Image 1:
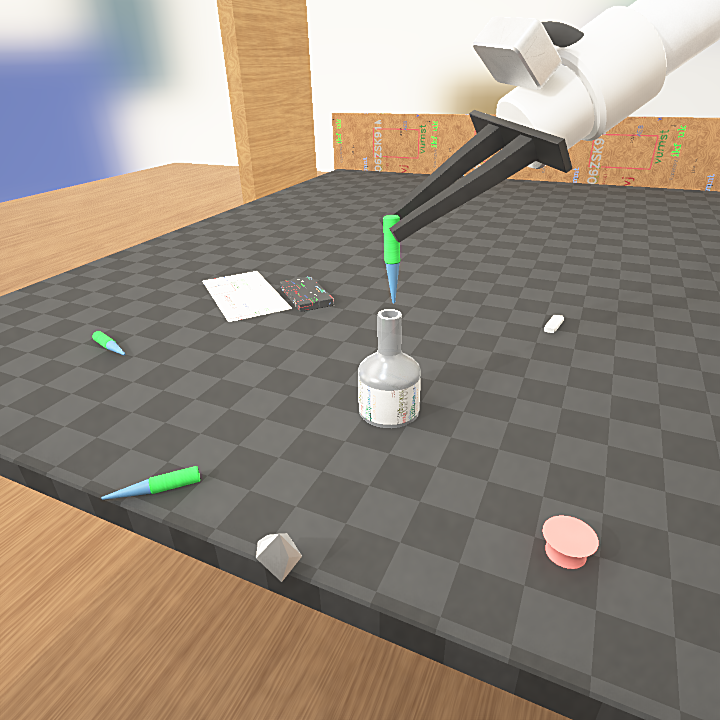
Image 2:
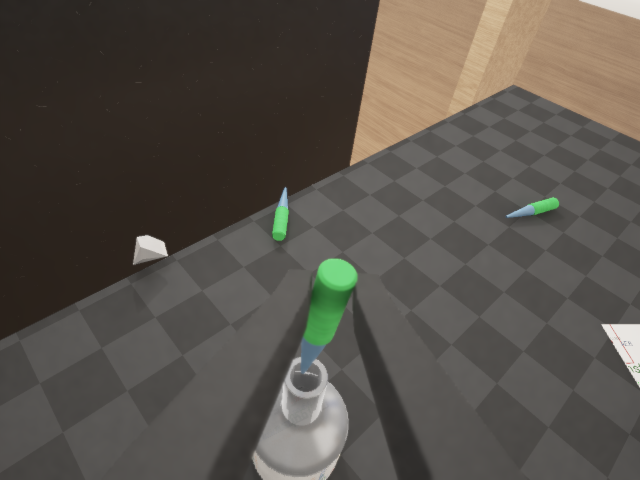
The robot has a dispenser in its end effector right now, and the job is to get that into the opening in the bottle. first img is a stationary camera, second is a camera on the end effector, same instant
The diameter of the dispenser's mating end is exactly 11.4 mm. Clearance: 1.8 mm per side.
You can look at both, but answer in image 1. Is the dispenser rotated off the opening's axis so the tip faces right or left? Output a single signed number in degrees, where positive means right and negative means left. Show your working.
Tip at [393, 302]
50 mm back along its center line: [392, 242]
If it were straight, that would be at [394, 244]
The difference has a component of 2.4 px left
At about 1.27 px/mm, that's 2.4 / 1.27 = 1.9 mm
Its top leans asin(1.9 / 50) = 2° that way, so its tip points right
=> 2

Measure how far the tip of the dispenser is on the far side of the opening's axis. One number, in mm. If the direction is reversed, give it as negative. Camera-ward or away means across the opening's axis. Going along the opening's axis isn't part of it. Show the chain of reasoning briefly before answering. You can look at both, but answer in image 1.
Image 1: tip at [393, 302], opening at [389, 314]
Image 2: tip at [302, 371], opening at [306, 376]
Let g be the gap along the axis, d the offset away from image 1's camera, and s the offset to the right in image 1
s ≈ 3.3 mm
In image 1 it looks 9.4 mm out along the axis: 0.91 g + 0.42 d = 9.4
In image 2 it looks -1.7 mm across the axis (right is positive): 0.95 d - 0.32 s = -1.7
Solving: g = 10.6 mm, d = -0.7 mm
=> -0.7

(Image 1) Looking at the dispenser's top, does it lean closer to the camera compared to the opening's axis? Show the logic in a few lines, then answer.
If it were straight, the dispenser would be seen about 66° from end-on
It's seen about 71° from end-on
Its top leans 71 - 66 = 5° farther from the camera, so its tip points closer to the camera
=> no
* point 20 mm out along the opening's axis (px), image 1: [389, 292]
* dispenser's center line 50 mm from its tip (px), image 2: [325, 308]
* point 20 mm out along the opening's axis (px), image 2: [309, 355]
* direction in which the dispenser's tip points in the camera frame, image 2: [-0.18, 0.66, 0.73]
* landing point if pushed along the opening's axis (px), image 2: [301, 381]
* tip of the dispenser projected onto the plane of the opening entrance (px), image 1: [393, 314]

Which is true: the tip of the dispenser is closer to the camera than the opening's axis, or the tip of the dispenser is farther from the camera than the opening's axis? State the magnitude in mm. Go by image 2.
closer, 2.9 mm

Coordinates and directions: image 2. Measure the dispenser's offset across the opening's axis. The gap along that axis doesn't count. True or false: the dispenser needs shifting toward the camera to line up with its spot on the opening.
False

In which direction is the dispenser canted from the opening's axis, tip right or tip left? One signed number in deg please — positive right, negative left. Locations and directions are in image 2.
-5

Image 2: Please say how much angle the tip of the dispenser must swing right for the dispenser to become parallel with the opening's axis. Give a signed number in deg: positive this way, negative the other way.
5
